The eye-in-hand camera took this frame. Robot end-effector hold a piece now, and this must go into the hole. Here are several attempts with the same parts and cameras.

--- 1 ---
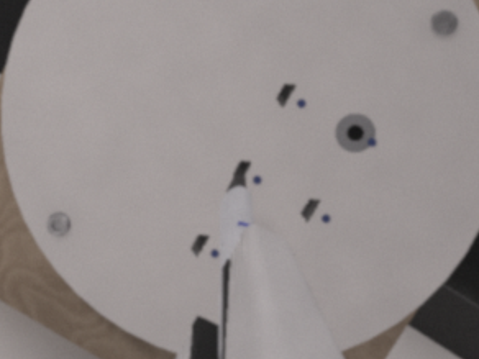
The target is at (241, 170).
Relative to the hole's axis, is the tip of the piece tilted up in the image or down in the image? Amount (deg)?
3° up

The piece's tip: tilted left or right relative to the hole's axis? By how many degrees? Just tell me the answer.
5° left

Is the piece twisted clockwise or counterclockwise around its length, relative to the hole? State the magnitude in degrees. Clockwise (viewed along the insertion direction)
2° counterclockwise

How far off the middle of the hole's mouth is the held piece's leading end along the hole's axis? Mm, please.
Hard to tell from nearly end-on: probably 10 to 32 mm. A look from the side would help.

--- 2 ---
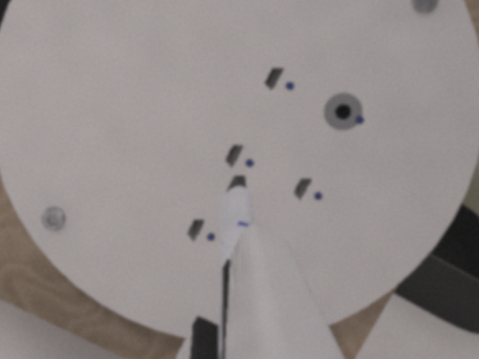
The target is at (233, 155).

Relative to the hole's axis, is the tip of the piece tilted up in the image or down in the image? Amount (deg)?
0°

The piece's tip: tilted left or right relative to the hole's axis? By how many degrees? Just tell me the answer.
0°

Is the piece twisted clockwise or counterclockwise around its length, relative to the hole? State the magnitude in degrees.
0°

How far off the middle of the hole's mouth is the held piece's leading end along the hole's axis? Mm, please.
Hard to tell from nearly end-on: probably 14 to 37 mm. A look from the side would help.

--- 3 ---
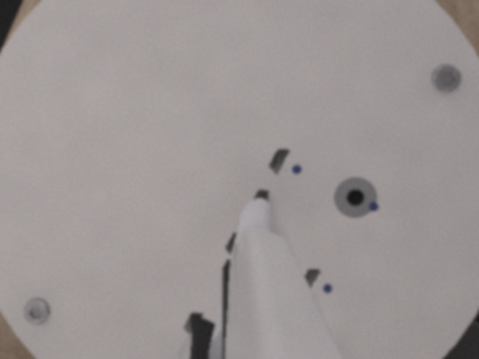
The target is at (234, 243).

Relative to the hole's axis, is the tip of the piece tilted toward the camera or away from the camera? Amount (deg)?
3° away

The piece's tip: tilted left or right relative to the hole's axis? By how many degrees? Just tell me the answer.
4° right

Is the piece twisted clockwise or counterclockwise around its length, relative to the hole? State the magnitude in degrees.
0°
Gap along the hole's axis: 3.0 mm

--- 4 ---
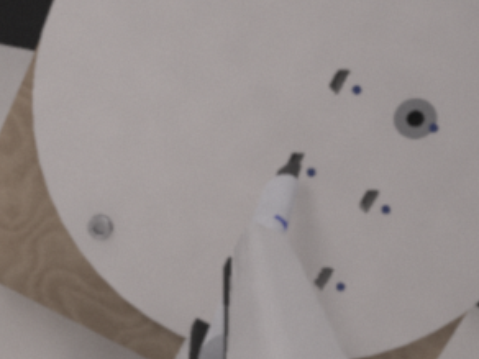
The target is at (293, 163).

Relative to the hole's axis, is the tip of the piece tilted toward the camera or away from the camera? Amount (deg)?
2° toward

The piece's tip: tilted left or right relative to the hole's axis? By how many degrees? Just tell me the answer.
6° right

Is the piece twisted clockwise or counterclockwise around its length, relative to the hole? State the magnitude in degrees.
23° clockwise
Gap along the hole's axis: 11.6 mm
